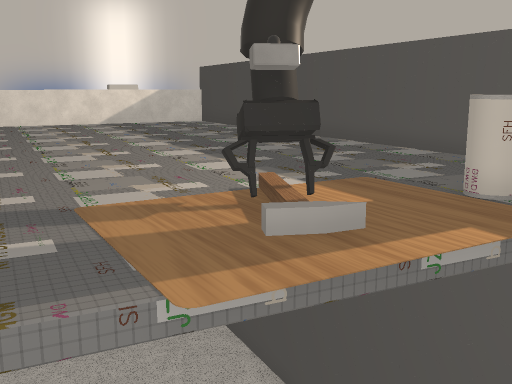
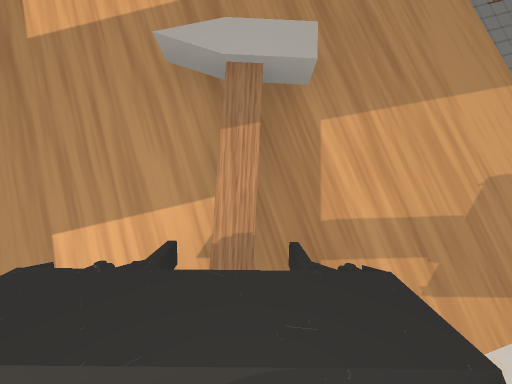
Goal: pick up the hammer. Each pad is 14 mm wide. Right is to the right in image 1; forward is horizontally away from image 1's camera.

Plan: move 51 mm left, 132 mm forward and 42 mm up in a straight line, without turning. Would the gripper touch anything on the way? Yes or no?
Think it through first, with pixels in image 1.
Path of the gripper's tip: [282, 195] to [240, 147]
Height above the table: 9 mm to 51 mm
Nothing is in the way.
Answer: No
